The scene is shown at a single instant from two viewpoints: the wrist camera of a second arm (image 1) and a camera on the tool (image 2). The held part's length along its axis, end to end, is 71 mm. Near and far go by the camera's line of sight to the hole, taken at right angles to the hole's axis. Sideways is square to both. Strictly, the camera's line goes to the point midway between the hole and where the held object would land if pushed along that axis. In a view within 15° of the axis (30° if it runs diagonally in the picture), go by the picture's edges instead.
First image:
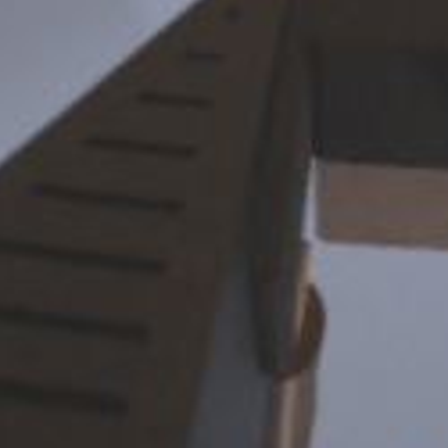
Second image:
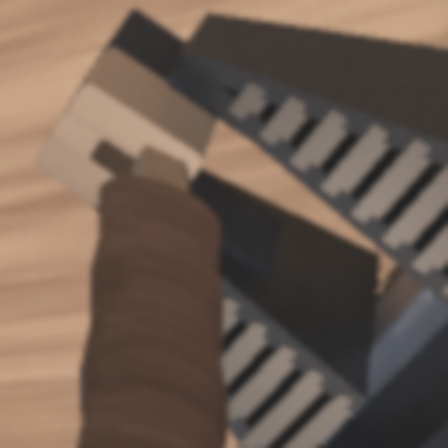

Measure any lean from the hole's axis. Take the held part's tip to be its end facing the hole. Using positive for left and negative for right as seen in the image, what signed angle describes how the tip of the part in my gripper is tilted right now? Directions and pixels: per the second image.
11°
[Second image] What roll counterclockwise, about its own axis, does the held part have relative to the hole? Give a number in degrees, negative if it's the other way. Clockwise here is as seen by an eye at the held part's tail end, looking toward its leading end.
4
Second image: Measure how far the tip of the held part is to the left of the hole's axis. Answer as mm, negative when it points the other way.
-4.6
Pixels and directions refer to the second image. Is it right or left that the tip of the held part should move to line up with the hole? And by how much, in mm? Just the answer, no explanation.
left, 4.6 mm
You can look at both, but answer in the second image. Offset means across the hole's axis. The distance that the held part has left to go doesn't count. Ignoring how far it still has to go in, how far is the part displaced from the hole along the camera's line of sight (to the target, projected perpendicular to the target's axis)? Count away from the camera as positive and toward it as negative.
-9.1 mm
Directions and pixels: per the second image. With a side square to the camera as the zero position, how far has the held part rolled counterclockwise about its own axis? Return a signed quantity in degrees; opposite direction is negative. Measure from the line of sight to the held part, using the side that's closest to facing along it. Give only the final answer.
-26
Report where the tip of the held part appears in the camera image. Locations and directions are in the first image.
(290, 258)
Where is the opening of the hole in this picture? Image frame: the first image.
(409, 165)
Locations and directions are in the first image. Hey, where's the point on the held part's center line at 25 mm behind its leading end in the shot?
(277, 421)
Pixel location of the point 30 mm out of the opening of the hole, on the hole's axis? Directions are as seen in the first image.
(400, 341)
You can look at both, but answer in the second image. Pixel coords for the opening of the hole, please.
(116, 161)
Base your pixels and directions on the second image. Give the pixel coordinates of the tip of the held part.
(161, 163)
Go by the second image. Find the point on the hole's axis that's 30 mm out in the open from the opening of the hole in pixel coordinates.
(46, 306)
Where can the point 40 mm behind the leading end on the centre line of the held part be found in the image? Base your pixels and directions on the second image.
(154, 418)
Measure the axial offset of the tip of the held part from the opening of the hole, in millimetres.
11.0 mm
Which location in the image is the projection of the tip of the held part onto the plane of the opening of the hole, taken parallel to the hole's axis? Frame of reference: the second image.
(180, 117)
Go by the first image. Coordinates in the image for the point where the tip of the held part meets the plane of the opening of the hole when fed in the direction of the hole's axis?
(285, 185)
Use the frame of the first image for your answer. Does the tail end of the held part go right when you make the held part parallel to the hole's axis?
yes
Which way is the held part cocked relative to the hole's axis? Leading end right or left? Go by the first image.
right
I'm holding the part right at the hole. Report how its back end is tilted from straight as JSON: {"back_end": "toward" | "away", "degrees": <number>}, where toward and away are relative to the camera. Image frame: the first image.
{"back_end": "toward", "degrees": 10}
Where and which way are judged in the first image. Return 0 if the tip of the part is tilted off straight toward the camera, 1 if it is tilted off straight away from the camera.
1
